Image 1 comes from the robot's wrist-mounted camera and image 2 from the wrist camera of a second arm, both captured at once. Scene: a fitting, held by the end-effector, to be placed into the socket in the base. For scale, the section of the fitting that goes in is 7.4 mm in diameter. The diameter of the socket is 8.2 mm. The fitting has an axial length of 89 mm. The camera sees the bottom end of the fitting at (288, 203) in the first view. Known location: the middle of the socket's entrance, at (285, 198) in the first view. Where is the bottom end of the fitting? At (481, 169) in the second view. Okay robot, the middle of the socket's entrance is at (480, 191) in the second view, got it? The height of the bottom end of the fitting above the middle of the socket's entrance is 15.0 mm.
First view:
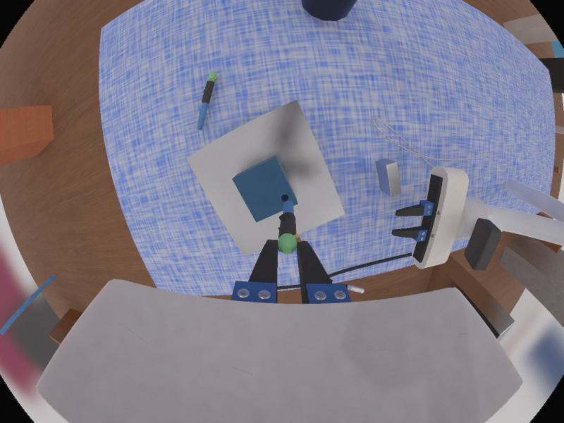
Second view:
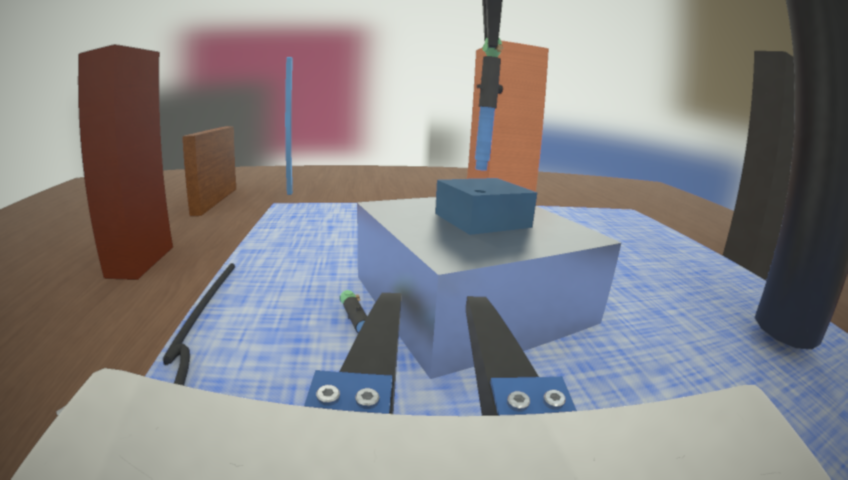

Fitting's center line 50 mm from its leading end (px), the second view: (489, 92)
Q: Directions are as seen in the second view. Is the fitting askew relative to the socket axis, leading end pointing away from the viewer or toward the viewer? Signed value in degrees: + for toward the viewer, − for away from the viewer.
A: +3.2
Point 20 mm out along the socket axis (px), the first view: (285, 204)
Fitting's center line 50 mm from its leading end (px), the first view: (288, 223)
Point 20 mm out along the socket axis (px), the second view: (482, 161)
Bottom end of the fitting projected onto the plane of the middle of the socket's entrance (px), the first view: (288, 199)
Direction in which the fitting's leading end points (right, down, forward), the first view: [0.04, -0.33, 0.94]
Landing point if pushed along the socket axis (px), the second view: (479, 192)
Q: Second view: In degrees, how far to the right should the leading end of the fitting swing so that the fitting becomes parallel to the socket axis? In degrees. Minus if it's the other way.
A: +1.4
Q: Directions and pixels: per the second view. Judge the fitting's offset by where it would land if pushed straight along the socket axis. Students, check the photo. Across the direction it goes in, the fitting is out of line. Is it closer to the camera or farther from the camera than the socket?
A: Closer
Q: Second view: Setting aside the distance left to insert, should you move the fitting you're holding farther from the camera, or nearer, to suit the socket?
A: Farther
